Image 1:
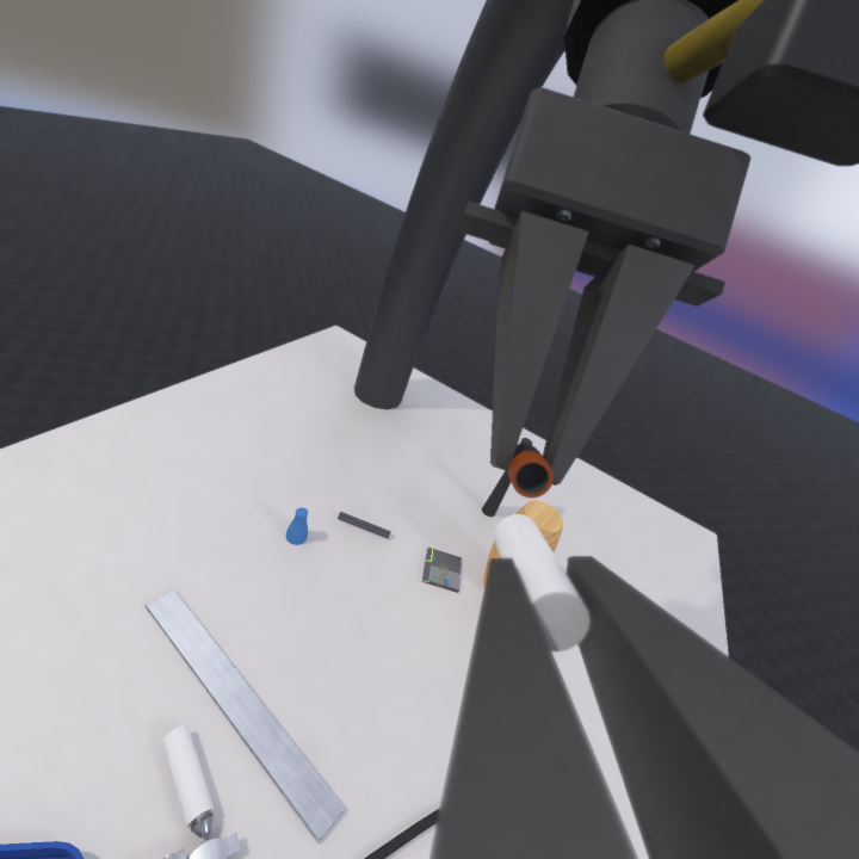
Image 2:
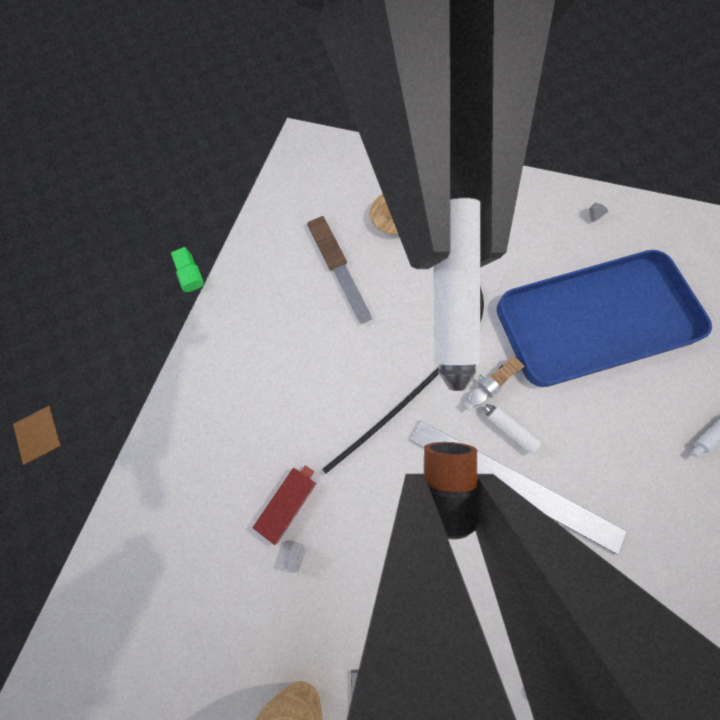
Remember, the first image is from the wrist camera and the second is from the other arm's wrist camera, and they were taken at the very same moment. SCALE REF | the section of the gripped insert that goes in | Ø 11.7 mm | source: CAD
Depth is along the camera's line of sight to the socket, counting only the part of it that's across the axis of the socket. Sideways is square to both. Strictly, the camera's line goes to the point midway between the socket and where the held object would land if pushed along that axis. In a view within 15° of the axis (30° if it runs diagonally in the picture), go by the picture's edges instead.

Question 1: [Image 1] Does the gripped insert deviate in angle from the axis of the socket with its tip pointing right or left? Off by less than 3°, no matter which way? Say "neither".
left

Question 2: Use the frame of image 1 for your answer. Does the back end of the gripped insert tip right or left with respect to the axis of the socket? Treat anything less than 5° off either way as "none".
none
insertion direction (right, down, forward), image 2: [0.00, 1.00, 0.05]
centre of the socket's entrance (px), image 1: (532, 478)
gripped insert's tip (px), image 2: (457, 389)
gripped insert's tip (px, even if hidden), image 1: (511, 525)
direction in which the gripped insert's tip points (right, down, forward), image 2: [0.03, 0.99, 0.11]
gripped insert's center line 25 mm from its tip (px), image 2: (456, 311)
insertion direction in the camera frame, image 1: [0.05, -0.21, 0.98]
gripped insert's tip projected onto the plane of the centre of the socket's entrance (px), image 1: (506, 507)
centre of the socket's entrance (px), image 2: (450, 448)

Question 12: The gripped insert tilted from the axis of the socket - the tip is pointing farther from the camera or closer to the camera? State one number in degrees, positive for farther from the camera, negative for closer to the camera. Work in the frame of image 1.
1.5
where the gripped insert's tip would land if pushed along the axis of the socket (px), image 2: (456, 436)
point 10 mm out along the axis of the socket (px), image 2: (450, 414)
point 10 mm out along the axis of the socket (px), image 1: (537, 487)

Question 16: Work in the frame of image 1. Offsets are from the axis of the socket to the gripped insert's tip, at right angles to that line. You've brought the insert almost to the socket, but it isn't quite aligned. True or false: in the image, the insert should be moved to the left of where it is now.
False

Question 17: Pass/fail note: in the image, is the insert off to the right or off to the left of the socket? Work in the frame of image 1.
Off to the left

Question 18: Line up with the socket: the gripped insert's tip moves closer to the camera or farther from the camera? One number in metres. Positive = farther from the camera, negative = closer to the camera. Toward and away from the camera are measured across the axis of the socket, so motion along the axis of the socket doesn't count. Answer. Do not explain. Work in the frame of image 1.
-0.0073

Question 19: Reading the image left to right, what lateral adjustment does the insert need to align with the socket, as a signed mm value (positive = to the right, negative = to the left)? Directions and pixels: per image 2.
-1.8 mm

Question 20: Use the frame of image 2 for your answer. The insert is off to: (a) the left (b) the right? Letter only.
b
